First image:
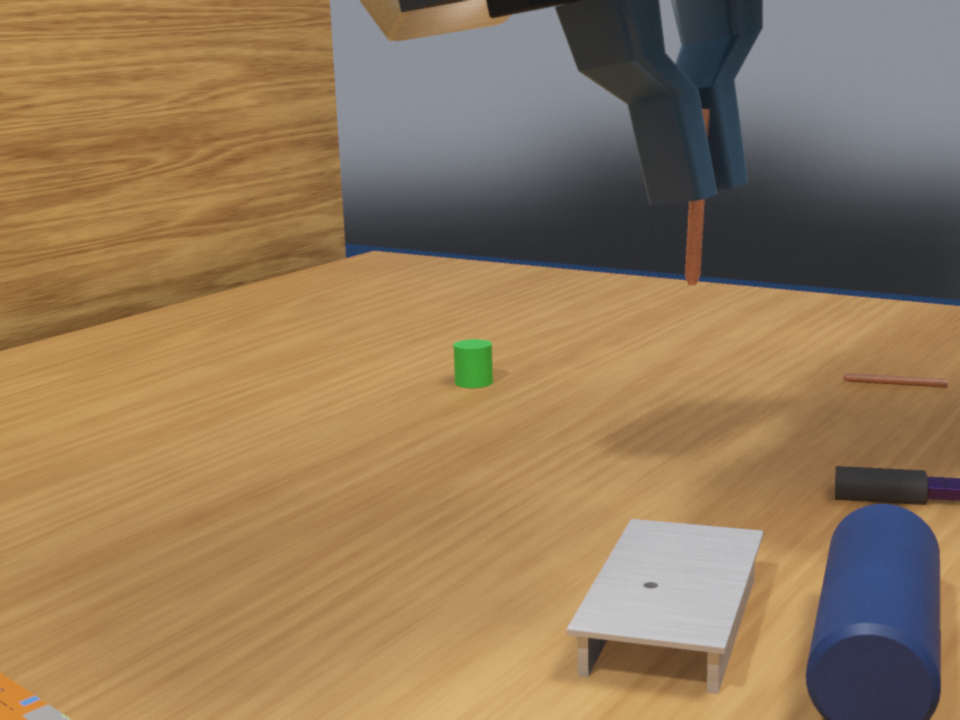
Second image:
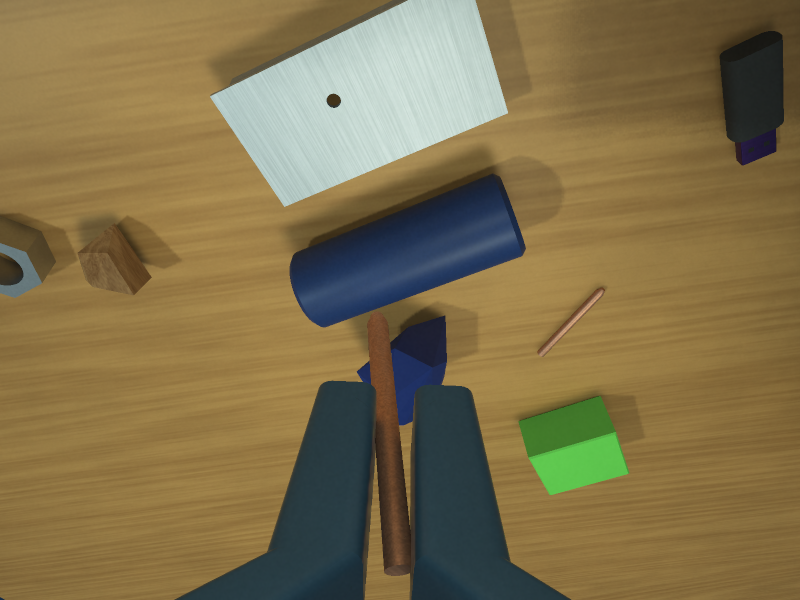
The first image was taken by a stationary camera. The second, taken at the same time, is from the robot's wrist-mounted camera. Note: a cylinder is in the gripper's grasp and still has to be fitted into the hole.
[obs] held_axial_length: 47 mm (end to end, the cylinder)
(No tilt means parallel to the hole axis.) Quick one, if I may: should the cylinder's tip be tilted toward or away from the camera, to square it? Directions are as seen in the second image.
Away
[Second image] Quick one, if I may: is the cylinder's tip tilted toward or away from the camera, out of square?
Toward
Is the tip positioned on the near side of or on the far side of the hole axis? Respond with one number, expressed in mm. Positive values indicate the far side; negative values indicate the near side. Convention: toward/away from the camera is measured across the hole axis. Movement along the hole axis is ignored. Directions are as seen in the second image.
6.5
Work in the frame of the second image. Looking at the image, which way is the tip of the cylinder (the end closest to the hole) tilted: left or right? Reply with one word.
left
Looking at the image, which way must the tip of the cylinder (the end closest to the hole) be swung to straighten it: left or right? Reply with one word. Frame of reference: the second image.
right
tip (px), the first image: (692, 284)
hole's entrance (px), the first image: (650, 585)
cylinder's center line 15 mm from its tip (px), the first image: (695, 230)
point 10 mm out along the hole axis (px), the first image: (650, 553)
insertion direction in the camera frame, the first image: [0.03, 0.96, 0.27]
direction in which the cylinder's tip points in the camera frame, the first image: [-0.01, 0.96, 0.27]
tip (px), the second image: (376, 315)
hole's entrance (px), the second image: (333, 100)
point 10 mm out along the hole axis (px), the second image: (333, 114)
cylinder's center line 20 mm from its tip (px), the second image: (384, 400)
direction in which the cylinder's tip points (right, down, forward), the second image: [-0.09, -0.70, 0.71]
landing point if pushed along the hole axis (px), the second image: (366, 122)
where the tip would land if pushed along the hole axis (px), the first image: (689, 580)
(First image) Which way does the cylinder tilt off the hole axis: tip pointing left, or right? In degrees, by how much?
3° left
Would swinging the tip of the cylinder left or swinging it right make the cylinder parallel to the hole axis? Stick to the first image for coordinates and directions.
right
